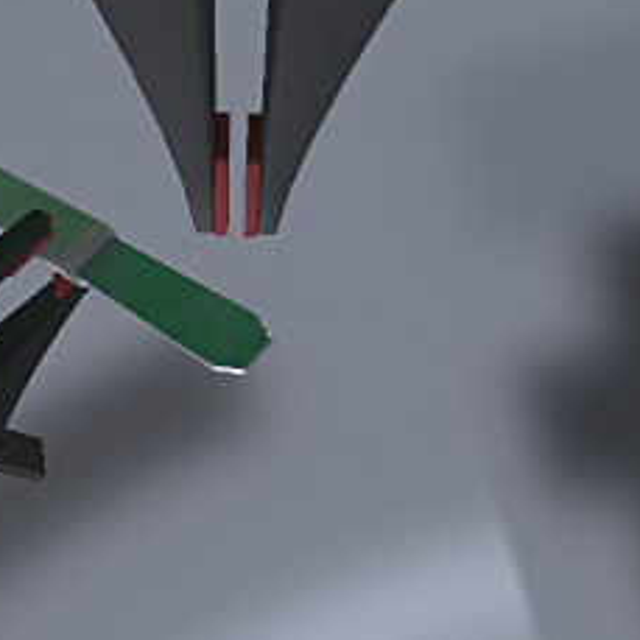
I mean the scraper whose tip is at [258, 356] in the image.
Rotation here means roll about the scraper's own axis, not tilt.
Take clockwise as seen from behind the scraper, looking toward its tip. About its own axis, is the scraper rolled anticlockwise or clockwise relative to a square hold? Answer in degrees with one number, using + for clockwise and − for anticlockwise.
-18

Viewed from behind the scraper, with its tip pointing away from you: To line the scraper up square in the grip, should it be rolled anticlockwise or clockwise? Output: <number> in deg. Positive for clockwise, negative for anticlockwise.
18

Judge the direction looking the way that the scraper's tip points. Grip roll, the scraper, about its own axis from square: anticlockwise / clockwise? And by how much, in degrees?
anticlockwise, 18°

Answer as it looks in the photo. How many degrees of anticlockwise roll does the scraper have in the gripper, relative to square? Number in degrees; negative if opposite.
-18
